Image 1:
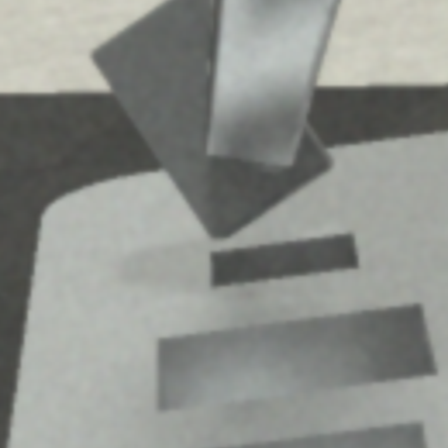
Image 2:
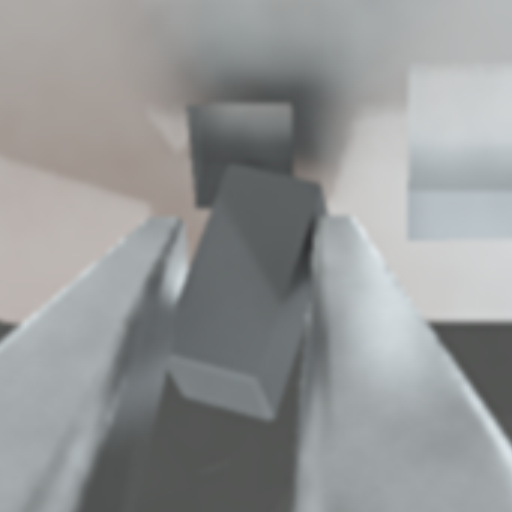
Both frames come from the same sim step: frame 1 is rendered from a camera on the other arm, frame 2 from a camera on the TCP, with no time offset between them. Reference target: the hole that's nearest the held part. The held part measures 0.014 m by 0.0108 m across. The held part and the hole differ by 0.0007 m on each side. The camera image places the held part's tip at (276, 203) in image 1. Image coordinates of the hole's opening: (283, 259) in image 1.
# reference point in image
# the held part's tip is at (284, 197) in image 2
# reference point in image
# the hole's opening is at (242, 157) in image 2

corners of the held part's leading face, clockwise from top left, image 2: (235, 162), (319, 182), (330, 231), (252, 211)
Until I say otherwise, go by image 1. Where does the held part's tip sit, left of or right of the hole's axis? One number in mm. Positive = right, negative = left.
0
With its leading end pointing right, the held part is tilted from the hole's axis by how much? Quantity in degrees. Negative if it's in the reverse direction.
26
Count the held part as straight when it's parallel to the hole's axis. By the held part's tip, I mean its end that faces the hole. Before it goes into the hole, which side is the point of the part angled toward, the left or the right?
It's angled toward the right.
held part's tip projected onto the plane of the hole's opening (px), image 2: (287, 156)
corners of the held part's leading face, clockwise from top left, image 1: (218, 239), (325, 167), (332, 168), (228, 238)
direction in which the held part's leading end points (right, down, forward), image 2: [0.28, -0.83, 0.49]
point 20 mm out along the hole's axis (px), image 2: (228, 272)
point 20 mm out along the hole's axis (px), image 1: (257, 74)
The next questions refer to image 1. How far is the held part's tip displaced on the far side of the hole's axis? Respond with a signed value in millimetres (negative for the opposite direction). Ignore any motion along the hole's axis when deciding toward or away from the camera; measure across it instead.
-5
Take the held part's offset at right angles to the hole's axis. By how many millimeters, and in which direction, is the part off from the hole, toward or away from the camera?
5 mm toward the camera
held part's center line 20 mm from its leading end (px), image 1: (167, 40)
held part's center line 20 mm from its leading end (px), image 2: (225, 364)
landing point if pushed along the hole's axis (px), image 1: (286, 275)
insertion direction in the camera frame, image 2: [-0.02, -0.53, 0.85]
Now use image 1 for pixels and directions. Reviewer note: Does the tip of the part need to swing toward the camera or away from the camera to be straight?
The tip needs to swing 19° away from the camera.
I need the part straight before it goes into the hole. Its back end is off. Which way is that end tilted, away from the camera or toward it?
Away from the camera.
